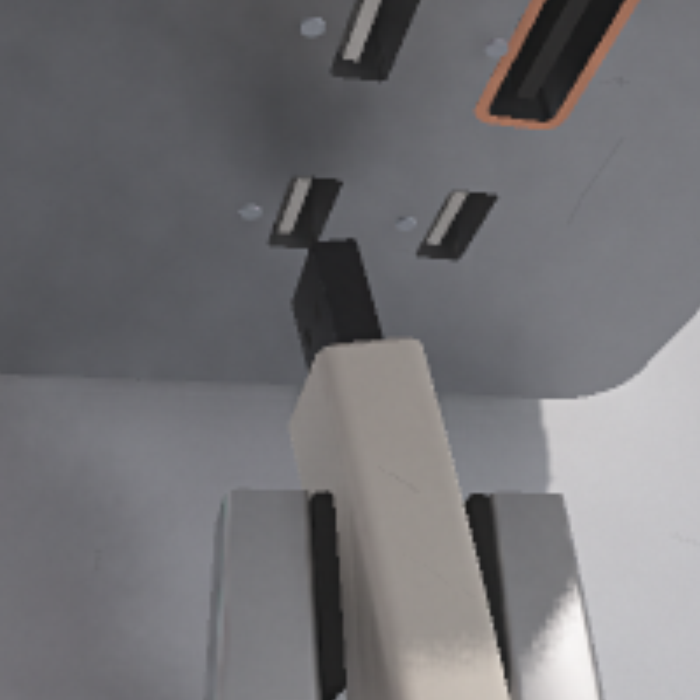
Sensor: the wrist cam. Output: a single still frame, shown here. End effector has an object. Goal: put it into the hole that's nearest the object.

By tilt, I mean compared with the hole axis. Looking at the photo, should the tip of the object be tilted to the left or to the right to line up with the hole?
To the right.

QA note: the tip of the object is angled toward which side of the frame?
Left

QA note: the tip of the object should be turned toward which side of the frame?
Right

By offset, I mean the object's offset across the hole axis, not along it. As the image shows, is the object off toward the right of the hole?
Yes

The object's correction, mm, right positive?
-1.2 mm

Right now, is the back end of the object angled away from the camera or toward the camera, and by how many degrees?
Away from the camera, 3 degrees
